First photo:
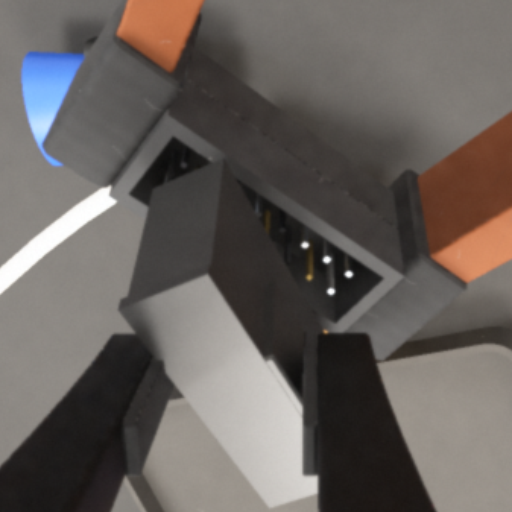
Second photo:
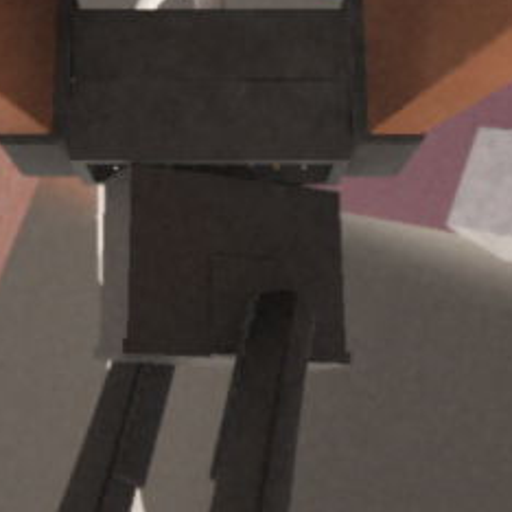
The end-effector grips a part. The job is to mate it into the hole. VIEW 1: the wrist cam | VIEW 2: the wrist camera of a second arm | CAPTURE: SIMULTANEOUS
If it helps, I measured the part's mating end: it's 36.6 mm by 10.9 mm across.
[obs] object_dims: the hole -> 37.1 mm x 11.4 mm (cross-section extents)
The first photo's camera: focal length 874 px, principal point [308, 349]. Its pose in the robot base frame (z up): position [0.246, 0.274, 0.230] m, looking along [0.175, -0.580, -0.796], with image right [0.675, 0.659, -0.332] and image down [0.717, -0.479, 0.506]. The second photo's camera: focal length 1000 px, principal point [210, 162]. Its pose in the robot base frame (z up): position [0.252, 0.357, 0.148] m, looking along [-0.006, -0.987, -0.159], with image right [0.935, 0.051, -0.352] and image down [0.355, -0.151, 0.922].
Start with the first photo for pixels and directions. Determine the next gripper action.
Twist the part 27° counterclockwise, as seen from its rear end. Shift the part 1 mm right and 6 mm towards the camera. Then push it straight in.
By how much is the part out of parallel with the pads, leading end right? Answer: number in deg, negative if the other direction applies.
-1
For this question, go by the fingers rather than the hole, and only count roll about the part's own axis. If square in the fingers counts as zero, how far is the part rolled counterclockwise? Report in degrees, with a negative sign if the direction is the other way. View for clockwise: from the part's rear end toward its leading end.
24
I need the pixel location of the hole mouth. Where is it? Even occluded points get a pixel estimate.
[261, 237]
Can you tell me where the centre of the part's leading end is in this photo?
[250, 273]
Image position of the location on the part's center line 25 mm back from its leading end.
[243, 389]
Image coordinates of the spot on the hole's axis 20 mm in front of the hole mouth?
[254, 328]
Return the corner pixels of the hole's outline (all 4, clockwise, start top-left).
[173, 135], [384, 278], [335, 324], [128, 194]
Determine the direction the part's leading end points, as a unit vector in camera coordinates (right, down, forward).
[-0.02, -0.65, 0.76]
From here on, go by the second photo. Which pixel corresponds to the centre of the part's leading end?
[224, 185]
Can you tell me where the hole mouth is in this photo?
[210, 173]
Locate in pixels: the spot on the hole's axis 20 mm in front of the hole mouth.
[210, 303]
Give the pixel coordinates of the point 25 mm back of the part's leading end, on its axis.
[225, 344]
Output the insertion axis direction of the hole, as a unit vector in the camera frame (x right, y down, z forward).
[0.00, -0.97, 0.26]
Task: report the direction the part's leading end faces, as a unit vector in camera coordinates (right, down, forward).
[0.00, -0.96, 0.29]
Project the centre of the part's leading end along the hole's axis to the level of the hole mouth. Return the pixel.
[224, 182]
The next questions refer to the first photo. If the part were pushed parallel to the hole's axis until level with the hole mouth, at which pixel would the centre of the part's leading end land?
[250, 271]
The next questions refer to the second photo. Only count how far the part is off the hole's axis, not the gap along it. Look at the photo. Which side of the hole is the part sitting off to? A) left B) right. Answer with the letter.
B
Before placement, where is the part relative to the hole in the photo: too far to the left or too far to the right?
It's too far to the right.
